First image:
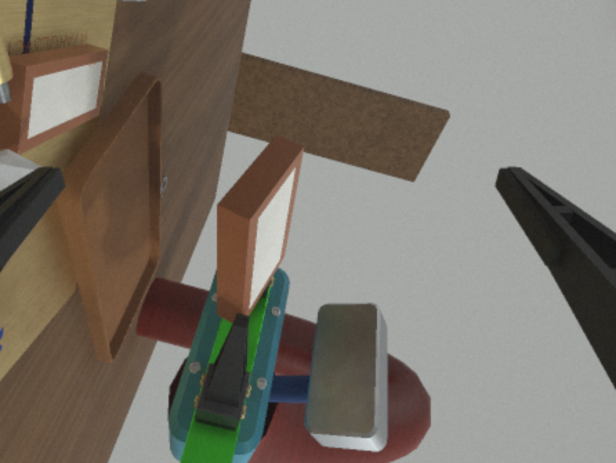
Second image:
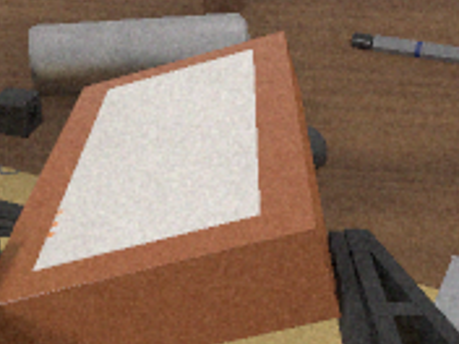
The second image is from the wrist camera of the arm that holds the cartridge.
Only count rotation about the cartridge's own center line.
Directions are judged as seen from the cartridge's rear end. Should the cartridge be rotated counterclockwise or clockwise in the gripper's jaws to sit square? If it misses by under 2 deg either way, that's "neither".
Clockwise

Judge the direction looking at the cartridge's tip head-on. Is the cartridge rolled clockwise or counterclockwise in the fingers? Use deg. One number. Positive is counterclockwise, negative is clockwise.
-17

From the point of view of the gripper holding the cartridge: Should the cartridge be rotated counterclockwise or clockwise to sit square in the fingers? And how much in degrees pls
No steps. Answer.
17 deg clockwise
